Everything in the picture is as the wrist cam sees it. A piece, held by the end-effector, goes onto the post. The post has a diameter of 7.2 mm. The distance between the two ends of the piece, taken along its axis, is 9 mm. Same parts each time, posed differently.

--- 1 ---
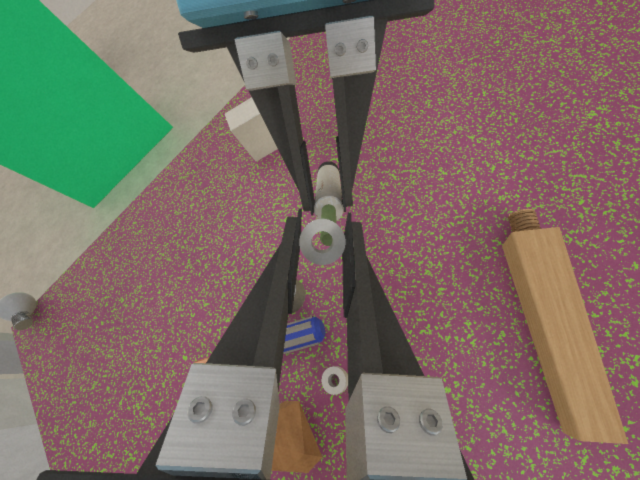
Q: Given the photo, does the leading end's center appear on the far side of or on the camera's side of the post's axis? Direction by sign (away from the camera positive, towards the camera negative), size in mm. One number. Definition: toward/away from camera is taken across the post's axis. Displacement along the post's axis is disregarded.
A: -2.1

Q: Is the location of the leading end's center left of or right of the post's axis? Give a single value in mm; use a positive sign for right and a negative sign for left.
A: -2.7
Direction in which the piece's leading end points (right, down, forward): [-0.03, -0.09, 1.00]
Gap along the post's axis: 4.0 mm

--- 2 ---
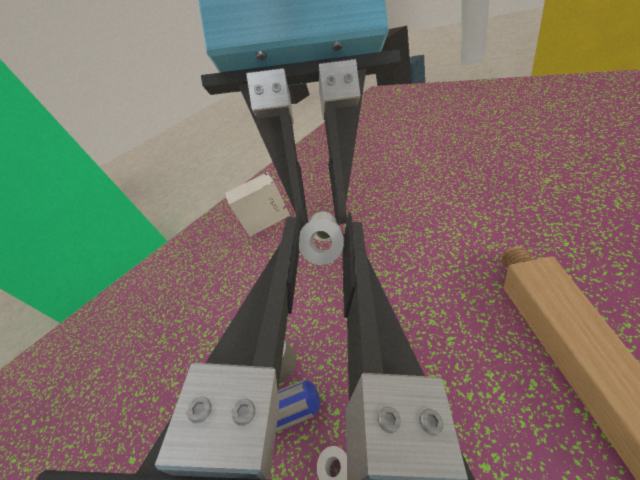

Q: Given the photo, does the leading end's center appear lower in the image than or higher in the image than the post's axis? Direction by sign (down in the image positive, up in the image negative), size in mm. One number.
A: 3.7

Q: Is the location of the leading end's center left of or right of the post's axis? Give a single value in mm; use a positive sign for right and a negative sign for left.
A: -0.5
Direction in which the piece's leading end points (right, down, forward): [0.11, -0.06, 0.99]

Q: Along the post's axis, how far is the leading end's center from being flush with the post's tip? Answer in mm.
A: Hard to tell from nearly end-on: probably 0 to 5 mm. A side view would settle it.

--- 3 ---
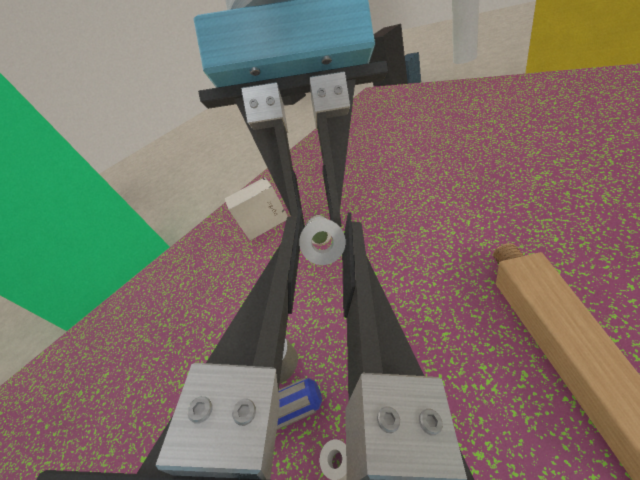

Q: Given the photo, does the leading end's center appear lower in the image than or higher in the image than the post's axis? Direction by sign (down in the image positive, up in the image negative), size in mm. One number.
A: 1.0

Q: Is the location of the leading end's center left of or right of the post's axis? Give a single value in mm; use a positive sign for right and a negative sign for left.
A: 1.0
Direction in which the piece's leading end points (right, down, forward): [-0.03, -0.09, 1.00]

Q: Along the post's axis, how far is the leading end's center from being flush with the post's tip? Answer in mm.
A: Hard to tell from nearly end-on: probably 0 to 12 mm. A side view would settle it.

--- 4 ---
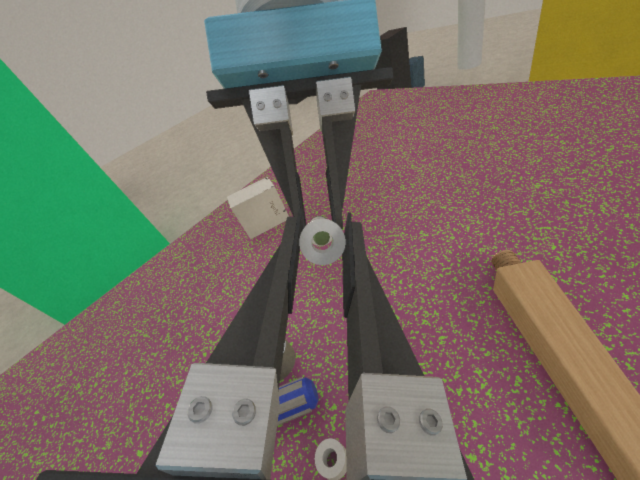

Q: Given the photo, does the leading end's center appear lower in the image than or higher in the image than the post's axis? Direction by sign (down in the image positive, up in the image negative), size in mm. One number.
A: 0.0

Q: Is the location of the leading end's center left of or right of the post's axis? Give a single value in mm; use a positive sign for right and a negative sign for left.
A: 0.0
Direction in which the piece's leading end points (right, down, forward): [-0.03, -0.09, 1.00]

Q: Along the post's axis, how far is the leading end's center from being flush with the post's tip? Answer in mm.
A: Hard to tell from nearly end-on: probably 2 to 15 mm. A side view would settle it.

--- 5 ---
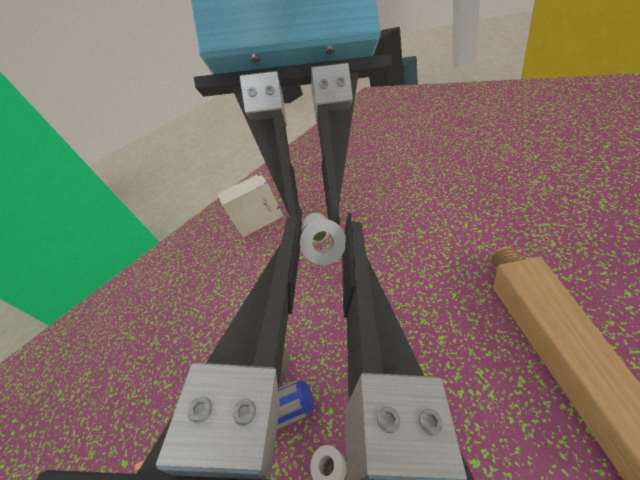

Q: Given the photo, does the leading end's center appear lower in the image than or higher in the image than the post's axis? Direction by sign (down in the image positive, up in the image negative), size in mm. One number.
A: 2.8

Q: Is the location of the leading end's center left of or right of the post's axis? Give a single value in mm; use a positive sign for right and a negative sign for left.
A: 1.3
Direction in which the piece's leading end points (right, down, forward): [-0.09, -0.09, 0.99]

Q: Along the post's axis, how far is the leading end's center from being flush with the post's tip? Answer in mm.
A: Hard to tell from nearly end-on: probably 0 to 7 mm. A side view would settle it.

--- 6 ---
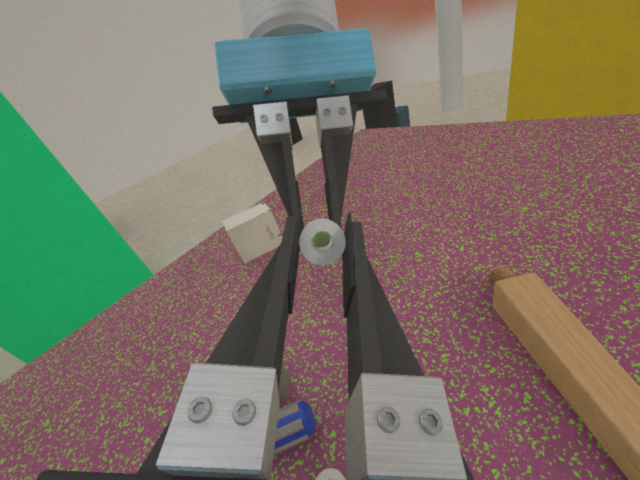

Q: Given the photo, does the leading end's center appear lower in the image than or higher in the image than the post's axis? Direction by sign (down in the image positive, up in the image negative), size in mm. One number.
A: 1.0

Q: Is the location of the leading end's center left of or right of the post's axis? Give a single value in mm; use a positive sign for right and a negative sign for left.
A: -0.7
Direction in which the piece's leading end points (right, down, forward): [-0.03, -0.09, 1.00]

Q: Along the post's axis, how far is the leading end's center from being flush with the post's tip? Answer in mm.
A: Hard to tell from nearly end-on: probably 2 to 15 mm. A side view would settle it.

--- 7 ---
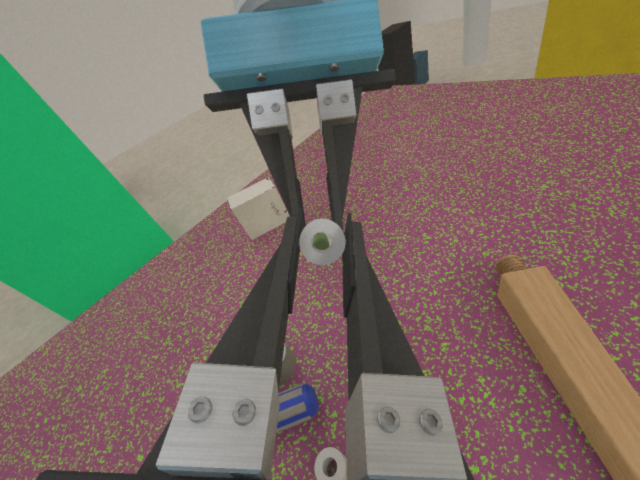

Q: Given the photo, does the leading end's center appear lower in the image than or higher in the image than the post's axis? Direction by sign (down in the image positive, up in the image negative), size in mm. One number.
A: -3.7

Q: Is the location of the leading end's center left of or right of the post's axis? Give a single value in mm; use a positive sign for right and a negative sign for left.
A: 0.3
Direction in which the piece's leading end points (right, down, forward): [-0.03, -0.09, 1.00]

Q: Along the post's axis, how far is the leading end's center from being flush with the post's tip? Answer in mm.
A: Hard to tell from nearly end-on: probably 0 to 11 mm. A side view would settle it.
